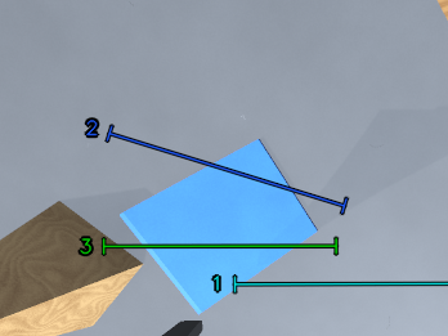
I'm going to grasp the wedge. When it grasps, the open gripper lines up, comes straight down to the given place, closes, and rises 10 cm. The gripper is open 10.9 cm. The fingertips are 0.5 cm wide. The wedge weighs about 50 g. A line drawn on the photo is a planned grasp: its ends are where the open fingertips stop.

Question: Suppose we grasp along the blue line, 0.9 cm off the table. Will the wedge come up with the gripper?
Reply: No.
